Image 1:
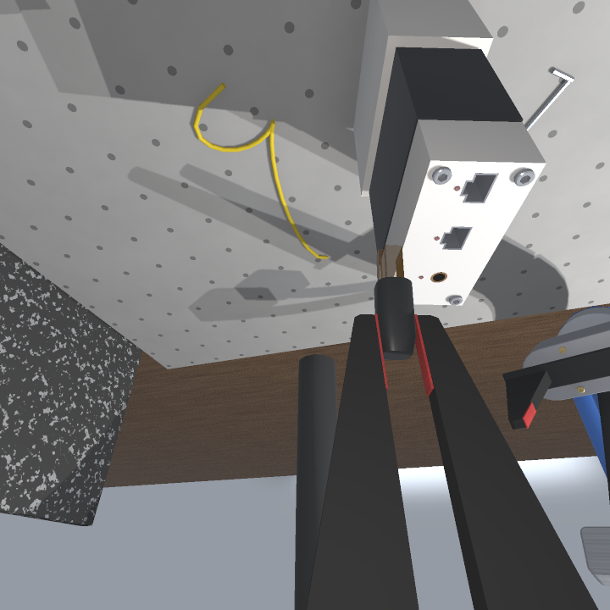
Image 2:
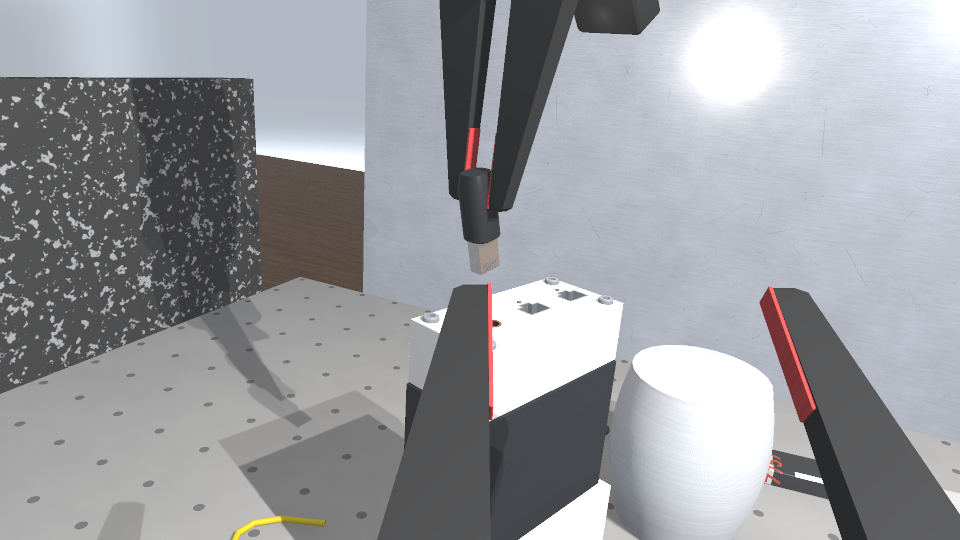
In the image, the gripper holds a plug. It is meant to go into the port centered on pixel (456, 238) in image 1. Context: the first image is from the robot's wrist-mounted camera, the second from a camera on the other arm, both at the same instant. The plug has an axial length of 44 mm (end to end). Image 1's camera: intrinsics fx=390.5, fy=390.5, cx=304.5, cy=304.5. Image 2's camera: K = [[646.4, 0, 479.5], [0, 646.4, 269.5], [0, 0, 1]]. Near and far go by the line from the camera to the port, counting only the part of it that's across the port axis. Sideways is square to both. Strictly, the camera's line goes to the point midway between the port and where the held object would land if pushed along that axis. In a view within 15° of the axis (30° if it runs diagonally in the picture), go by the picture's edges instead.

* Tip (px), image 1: (390, 252)
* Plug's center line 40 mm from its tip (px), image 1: (395, 344)
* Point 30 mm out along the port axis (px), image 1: (473, 294)
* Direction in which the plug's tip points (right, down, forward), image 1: [0.04, -0.91, 0.41]
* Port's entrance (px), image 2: (534, 308)
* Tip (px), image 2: (485, 268)
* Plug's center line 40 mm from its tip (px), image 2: (476, 181)
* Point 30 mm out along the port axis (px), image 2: (541, 238)
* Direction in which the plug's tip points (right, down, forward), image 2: [0.10, 0.90, 0.43]
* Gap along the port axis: 9.2 mm
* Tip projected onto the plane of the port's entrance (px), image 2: (483, 288)
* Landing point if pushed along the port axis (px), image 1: (388, 236)
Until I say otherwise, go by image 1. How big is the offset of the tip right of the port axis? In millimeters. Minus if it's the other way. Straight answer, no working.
-27.0
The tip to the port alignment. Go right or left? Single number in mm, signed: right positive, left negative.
27.0
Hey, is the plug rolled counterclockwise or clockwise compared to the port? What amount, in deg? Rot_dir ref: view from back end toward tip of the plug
0°
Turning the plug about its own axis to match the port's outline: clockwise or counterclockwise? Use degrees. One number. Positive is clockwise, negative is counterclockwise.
0
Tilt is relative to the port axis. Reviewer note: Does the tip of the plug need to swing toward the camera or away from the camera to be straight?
The tip needs to swing 10° away from the camera.
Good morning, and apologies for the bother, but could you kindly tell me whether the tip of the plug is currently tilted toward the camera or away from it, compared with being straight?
Toward
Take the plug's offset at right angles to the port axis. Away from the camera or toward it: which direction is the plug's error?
Toward the camera.
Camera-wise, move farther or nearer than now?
Farther
